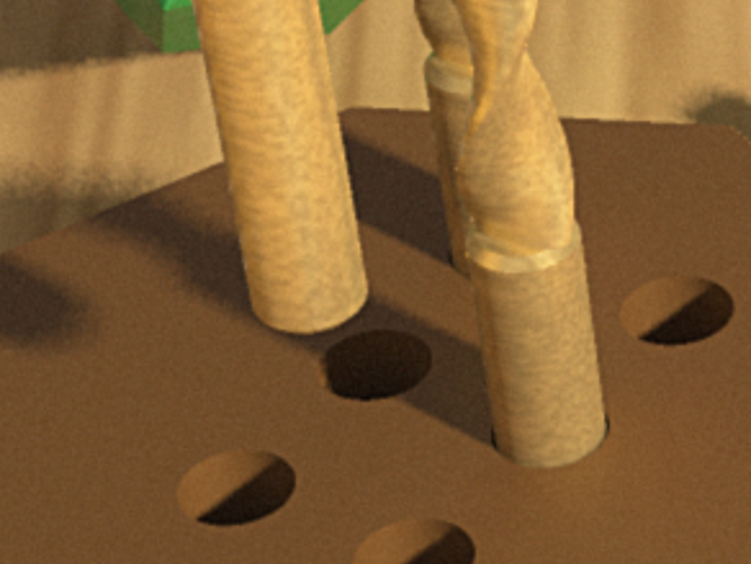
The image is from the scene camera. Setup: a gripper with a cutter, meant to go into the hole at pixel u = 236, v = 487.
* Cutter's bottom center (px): [311, 305]
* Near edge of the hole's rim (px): [243, 524]
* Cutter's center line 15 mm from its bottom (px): [276, 118]
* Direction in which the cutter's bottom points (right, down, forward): [0.07, 0.76, 0.64]
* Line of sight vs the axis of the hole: 52 deg

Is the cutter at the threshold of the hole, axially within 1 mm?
No
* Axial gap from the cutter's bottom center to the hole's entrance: 15.1 mm
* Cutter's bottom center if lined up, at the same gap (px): [200, 313]

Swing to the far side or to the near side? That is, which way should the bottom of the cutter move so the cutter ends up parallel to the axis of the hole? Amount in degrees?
0 deg
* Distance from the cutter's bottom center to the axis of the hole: 7.5 mm
